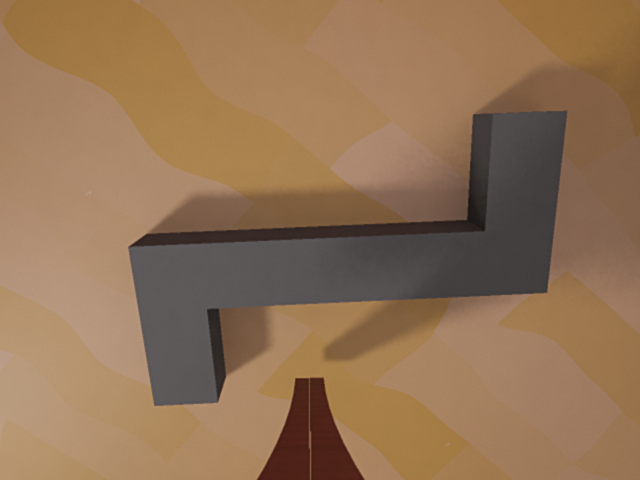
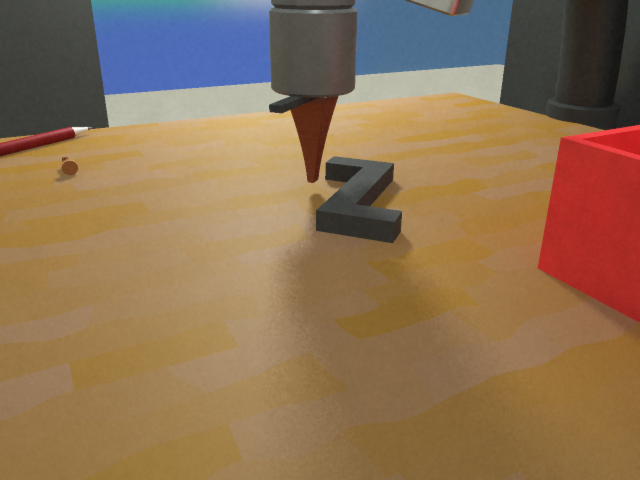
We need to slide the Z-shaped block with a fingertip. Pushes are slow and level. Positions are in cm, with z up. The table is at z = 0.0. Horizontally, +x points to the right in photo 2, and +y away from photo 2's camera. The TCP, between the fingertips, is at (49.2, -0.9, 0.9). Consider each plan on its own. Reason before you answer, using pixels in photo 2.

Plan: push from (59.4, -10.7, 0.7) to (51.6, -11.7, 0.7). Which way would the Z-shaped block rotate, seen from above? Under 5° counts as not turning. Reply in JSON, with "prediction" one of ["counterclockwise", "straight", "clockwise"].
Center of mass: (359, 193)
Path: (453, 228) to (345, 233)
Looking along the push, its line passes 7.7 cm left of the center of mass.
Pushing on the left turns it clockwise.
Answer: {"prediction": "clockwise"}

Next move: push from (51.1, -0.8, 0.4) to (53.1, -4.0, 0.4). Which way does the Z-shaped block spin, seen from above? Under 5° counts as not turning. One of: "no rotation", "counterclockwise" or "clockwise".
Center of mass: (359, 193)
Path: (334, 185) to (360, 198)
The line of the push goes through the center of mass.
That leaves almost no lever to turn it.
Answer: no rotation

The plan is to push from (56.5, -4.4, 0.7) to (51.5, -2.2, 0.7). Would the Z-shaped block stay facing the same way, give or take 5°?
Center of mass: (359, 193)
Path: (402, 197) to (339, 188)
Looking along the push, its line passes 0.8 cm right of the center of mass.
Pushing on the right turns it counterclockwise.
Answer: No.
